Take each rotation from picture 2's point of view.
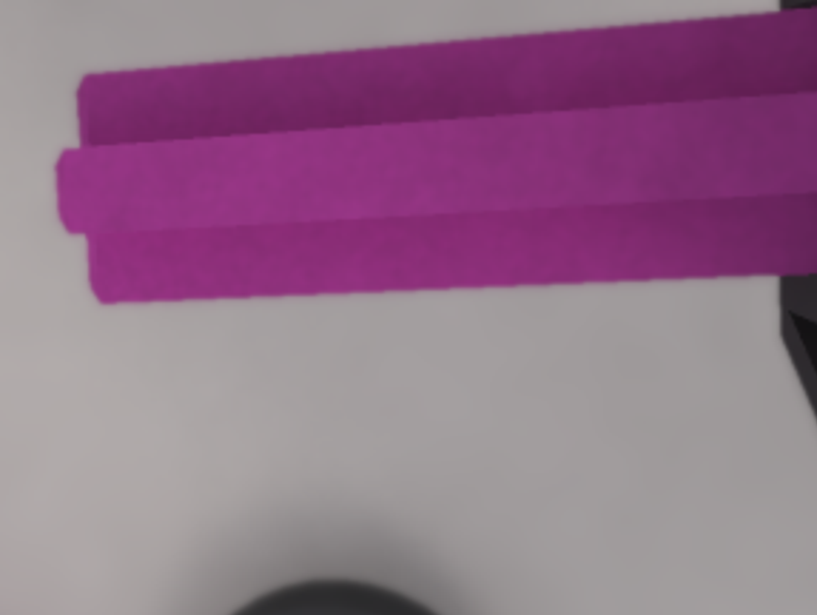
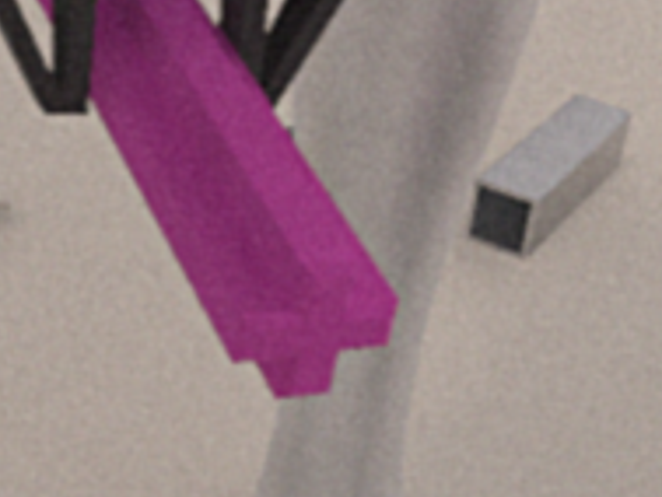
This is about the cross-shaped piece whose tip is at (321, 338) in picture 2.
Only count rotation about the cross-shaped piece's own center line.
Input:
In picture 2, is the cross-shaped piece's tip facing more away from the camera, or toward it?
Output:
toward
